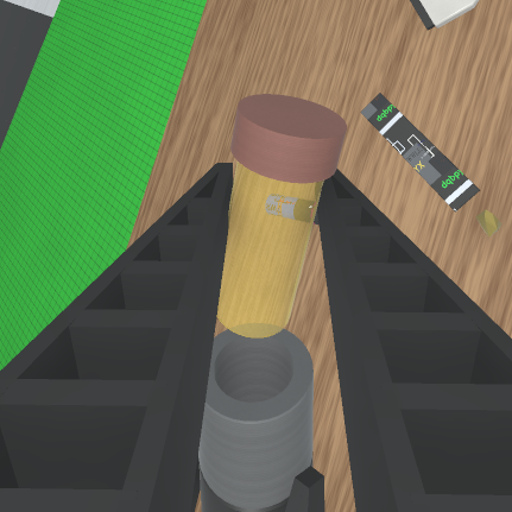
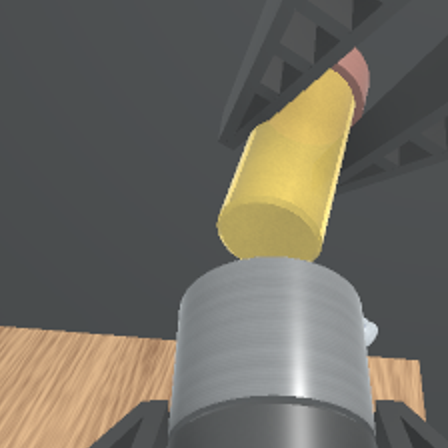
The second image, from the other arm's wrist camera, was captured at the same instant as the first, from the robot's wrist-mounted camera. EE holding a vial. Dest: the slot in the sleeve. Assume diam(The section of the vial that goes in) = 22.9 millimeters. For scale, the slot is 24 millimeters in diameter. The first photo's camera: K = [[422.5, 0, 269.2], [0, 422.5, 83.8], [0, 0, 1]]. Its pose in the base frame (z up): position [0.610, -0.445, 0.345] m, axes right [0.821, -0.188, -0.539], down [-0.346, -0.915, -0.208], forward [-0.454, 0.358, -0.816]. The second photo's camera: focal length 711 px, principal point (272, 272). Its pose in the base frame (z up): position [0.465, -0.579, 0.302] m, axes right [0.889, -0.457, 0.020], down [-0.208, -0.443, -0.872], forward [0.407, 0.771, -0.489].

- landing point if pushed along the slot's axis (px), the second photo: (268, 314)
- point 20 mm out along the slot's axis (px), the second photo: (270, 237)
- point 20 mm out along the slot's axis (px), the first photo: (252, 305)
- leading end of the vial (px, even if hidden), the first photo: (251, 306)

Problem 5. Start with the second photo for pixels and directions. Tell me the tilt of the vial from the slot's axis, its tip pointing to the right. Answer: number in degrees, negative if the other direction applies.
-13

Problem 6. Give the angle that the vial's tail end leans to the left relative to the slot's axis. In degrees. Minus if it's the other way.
-13
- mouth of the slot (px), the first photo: (254, 365)
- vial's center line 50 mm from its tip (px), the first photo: (284, 152)
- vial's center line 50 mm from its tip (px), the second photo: (310, 100)
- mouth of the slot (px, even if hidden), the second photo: (270, 314)

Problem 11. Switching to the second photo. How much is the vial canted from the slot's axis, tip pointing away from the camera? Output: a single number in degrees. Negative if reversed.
-1
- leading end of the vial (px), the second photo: (268, 238)
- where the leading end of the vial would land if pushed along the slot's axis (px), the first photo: (252, 364)

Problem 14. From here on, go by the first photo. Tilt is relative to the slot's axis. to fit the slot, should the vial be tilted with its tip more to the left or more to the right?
right

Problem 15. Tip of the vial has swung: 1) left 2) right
1
